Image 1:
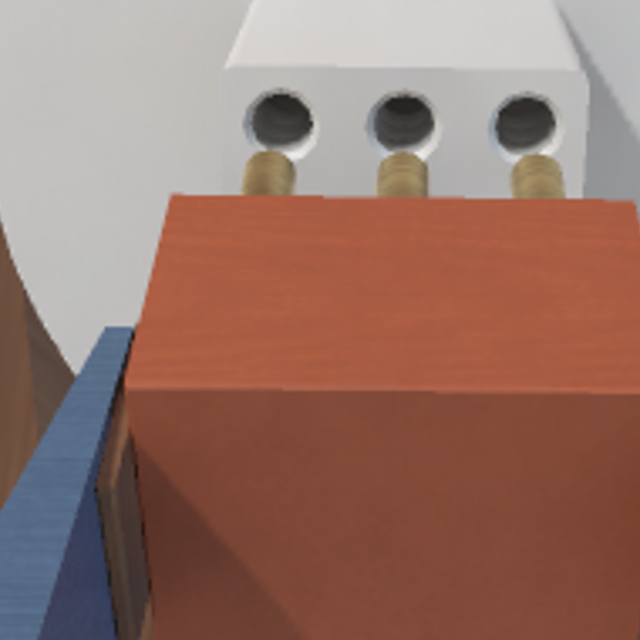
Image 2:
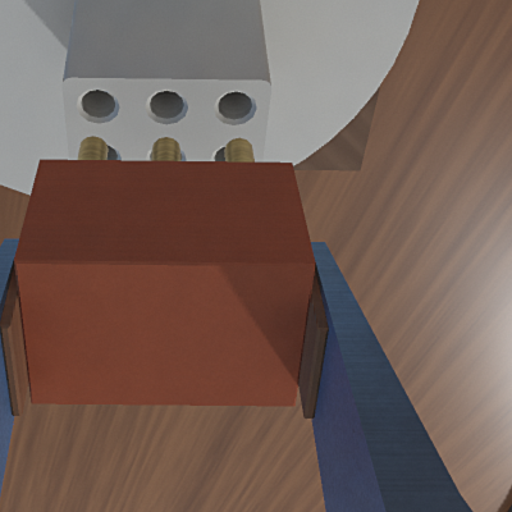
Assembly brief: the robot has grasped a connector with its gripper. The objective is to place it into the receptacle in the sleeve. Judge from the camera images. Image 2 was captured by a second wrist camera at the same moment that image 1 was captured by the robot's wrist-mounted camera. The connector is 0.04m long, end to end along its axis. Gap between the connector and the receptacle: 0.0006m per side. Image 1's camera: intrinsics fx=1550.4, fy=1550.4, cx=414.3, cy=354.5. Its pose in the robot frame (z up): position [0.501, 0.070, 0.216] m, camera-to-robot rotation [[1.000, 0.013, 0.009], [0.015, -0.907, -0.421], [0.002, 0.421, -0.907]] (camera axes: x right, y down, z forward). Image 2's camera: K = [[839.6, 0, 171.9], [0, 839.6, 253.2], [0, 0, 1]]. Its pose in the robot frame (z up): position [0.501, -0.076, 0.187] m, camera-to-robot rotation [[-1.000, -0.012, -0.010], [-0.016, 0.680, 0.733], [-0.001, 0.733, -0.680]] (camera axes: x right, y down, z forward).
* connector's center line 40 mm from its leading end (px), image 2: (164, 338)
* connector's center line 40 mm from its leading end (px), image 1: (399, 525)
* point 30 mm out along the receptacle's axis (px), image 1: (401, 303)
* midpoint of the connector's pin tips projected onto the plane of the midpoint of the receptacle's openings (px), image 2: (166, 133)

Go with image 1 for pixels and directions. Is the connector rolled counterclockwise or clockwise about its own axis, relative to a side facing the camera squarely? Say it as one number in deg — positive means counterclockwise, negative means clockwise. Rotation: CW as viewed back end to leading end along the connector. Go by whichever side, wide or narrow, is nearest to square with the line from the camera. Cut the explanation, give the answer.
0

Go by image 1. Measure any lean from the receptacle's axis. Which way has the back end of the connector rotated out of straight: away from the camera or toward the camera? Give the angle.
Away from the camera, 11°

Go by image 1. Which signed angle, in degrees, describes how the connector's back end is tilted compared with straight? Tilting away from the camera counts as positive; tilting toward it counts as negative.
+11°
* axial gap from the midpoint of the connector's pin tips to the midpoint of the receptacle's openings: 13 mm
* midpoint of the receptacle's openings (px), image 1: (403, 185)
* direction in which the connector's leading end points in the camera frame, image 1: [0.00, -0.59, 0.81]
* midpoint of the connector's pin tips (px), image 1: (402, 232)
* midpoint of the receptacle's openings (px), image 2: (166, 134)
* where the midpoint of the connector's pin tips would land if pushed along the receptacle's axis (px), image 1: (403, 187)

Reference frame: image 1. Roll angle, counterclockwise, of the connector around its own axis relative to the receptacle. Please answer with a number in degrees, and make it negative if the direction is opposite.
0
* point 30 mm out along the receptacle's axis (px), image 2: (165, 256)
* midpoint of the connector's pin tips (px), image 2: (165, 180)
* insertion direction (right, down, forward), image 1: [0.00, -0.42, 0.91]
